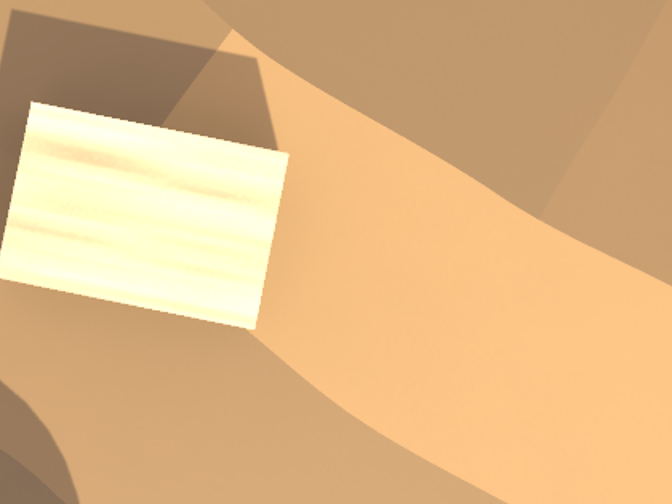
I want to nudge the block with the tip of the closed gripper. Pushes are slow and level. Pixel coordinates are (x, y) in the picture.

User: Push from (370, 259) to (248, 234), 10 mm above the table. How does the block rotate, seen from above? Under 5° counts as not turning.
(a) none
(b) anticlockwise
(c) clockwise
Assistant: a
